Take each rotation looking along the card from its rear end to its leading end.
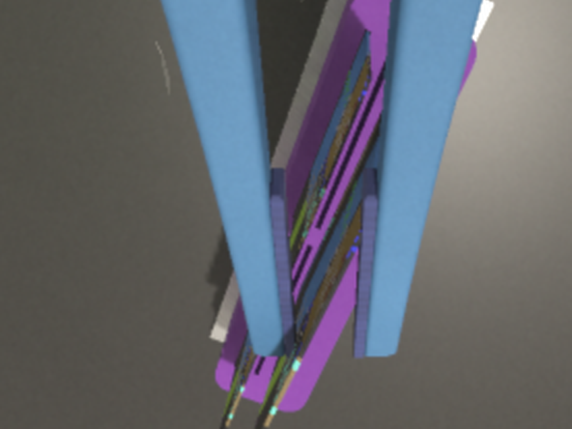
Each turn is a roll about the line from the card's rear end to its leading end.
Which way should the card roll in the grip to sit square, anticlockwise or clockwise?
Anticlockwise
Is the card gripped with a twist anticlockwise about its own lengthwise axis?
No
